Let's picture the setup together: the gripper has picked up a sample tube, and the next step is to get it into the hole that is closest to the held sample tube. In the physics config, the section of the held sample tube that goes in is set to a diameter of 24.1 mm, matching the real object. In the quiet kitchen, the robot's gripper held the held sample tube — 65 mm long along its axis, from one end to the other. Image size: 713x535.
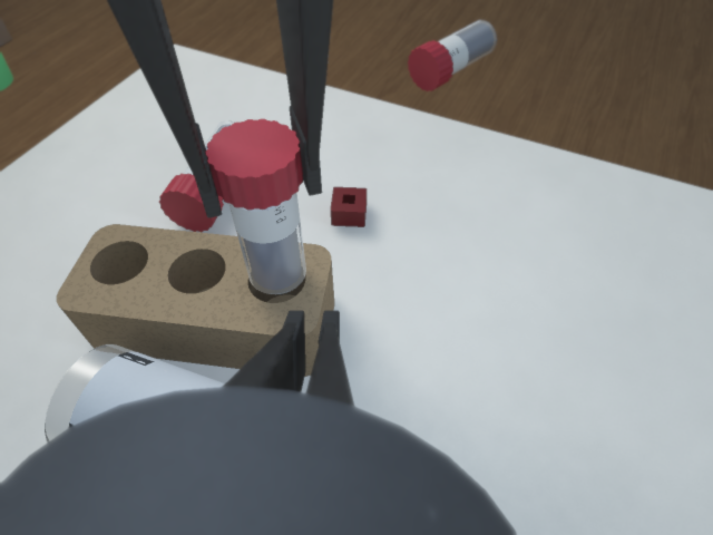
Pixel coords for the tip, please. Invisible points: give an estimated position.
(277, 272)
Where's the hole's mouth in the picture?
(276, 279)
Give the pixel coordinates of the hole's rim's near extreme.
(281, 302)
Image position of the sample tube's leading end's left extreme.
(252, 277)
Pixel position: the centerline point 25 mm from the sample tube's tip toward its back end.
(269, 232)
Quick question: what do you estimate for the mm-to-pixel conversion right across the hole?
2.4
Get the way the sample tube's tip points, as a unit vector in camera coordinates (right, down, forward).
[0.00, 0.63, 0.78]
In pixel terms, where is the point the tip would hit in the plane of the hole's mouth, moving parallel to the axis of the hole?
(279, 279)
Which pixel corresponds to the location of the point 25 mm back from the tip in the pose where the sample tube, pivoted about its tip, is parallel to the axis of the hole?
(269, 232)
